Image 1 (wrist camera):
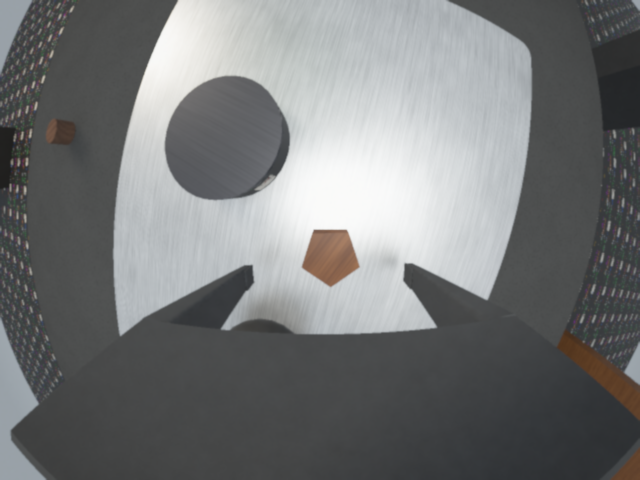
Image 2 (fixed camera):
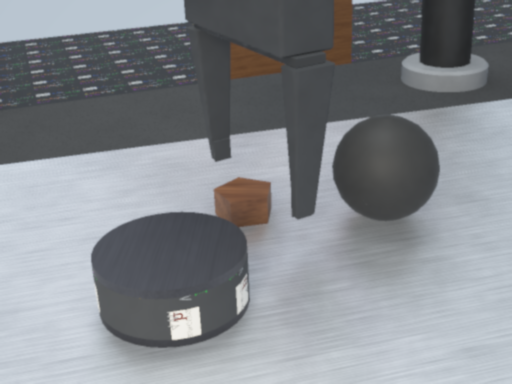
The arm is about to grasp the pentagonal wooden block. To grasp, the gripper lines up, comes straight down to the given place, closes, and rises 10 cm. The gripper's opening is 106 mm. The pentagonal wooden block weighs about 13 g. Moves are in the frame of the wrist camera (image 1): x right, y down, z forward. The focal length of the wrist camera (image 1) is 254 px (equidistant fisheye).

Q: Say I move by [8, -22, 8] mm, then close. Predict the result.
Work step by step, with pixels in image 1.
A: Open fingertips: [266, 242] and [410, 240]
Their height above the table: 9 mm
Way in: clear.
The fingers overlap it by 11 mm from their tips.
Width at the pads: 34 mm
Once gripped, the pads press on it about 20° from head-on.
Weight: about 13 g
Center of mass: [330, 254], 9 mm horizontally from the middle of where it's gripped
The pads can hold that.
Answer: It's held firmly, and lifts cleanly.
